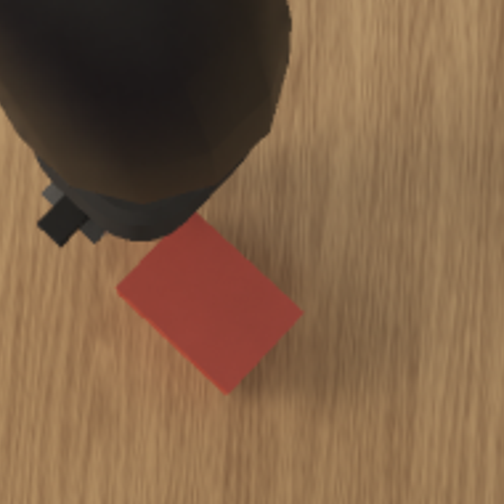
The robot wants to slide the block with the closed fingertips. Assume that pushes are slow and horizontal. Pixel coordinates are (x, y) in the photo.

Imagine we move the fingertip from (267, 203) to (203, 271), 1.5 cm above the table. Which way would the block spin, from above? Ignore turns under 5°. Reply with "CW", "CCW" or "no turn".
CCW
